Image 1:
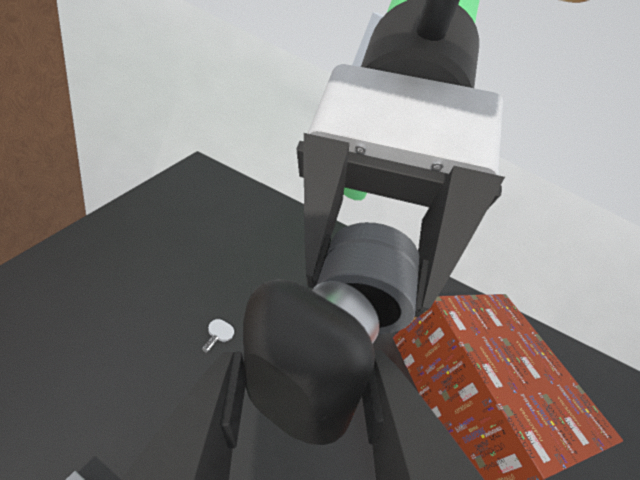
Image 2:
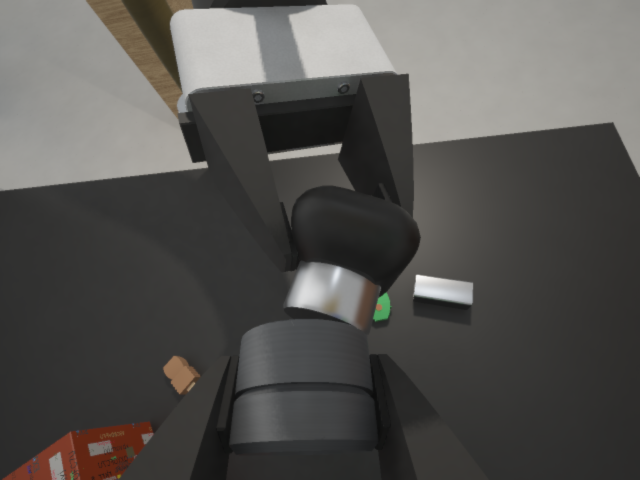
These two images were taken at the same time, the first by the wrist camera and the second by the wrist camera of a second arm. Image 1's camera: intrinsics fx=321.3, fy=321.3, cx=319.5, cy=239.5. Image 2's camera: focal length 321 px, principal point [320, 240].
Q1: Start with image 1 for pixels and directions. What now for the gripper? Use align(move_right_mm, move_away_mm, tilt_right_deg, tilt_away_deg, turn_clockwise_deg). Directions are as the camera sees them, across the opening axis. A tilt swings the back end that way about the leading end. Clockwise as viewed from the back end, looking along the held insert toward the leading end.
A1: align(5.9, 1.6, 19, 10, 0)
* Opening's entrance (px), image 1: [362, 307]
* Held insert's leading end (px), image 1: [344, 312]
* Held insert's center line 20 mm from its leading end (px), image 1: [314, 350]
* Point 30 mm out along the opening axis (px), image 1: [345, 386]
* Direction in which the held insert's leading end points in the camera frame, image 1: [0.55, -0.46, 0.70]
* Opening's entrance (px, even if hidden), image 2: [305, 341]
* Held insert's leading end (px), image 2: [324, 324]
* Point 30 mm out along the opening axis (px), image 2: [305, 258]
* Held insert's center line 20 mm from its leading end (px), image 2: [342, 267]
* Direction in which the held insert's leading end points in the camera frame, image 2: [-0.31, 0.85, -0.43]
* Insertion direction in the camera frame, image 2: [0.02, 0.82, -0.57]
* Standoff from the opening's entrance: 5 mm
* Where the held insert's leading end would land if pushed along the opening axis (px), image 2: [324, 339]
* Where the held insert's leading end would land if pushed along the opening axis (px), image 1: [347, 300]
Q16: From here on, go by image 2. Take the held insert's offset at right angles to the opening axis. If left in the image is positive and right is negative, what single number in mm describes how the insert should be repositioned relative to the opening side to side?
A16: +6 mm
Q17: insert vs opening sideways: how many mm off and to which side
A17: 6 mm, right
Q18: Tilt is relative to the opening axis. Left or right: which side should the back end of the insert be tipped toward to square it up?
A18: Left
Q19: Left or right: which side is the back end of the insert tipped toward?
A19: Right
